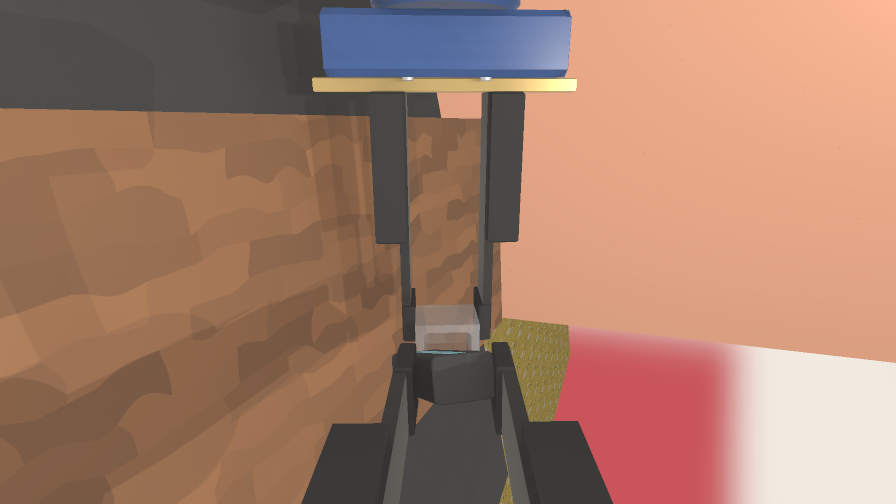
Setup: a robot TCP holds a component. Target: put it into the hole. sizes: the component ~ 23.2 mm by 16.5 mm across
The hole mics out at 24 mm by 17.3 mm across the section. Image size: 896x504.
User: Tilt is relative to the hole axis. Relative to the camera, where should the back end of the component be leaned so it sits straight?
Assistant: Away from the camera
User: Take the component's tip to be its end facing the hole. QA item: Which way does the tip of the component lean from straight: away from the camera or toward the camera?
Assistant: The tip leans 25.1° away from the camera.
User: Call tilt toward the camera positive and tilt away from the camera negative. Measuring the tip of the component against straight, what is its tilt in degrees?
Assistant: -25.1°
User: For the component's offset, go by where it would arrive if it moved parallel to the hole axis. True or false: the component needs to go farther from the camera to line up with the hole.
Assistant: False
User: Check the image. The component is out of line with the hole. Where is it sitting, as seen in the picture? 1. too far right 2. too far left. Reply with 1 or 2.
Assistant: 2
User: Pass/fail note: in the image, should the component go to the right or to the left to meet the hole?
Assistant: To the right
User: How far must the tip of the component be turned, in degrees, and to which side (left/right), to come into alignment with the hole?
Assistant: 17.0 degrees, right
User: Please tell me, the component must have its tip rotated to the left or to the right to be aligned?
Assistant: To the right.
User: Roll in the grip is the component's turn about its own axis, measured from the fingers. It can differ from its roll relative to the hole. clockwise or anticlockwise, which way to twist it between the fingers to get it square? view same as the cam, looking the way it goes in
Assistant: clockwise
